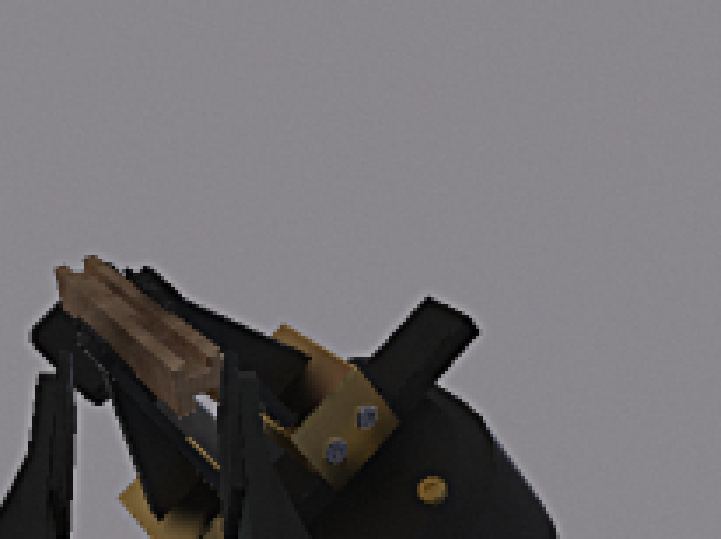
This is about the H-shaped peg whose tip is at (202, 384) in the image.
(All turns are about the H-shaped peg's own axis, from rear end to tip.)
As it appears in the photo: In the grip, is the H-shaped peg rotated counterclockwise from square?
No
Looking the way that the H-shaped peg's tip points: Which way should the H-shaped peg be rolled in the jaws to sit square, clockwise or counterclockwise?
Clockwise
